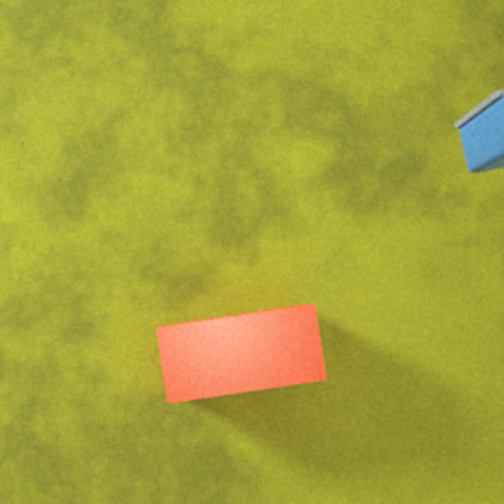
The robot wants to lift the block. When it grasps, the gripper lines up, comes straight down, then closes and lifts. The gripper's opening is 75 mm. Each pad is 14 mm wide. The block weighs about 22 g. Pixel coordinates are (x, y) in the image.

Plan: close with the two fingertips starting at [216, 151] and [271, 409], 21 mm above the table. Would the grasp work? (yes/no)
yes
